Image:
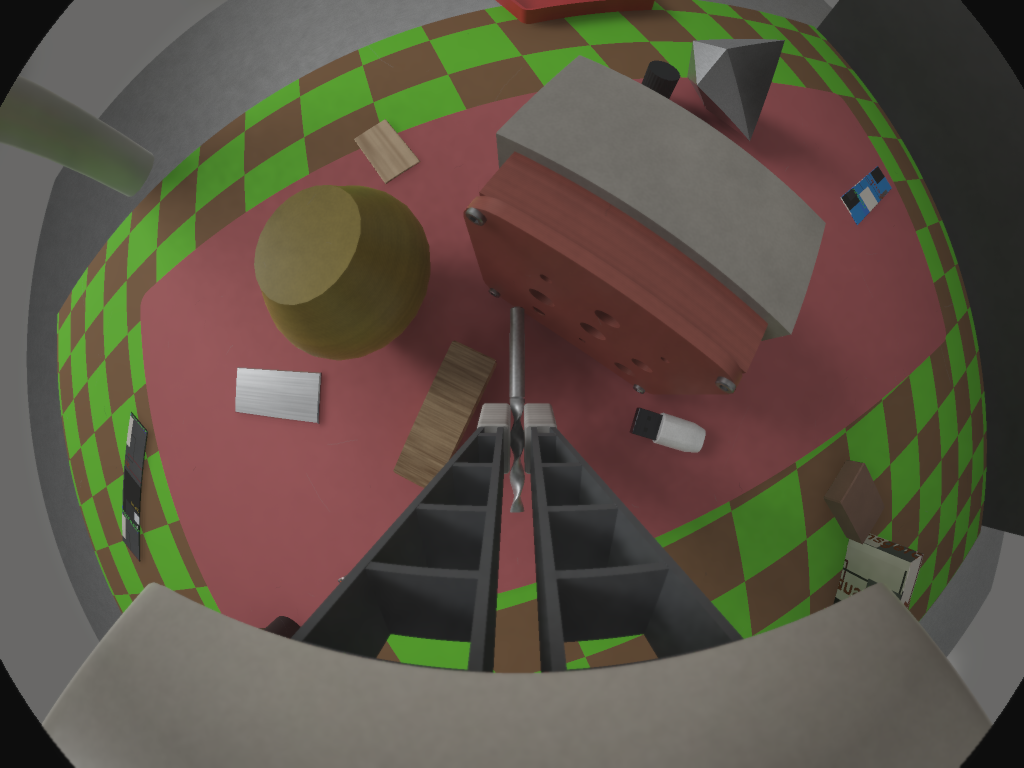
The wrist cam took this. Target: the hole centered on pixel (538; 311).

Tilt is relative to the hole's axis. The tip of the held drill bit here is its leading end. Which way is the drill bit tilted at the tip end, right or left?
Left
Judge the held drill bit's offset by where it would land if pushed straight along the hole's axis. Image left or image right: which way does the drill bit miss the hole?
Image left
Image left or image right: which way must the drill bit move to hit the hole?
Image right
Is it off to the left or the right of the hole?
left
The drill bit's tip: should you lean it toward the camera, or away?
toward
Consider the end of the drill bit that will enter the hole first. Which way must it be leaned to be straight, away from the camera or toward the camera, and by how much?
Toward the camera, 9.1°
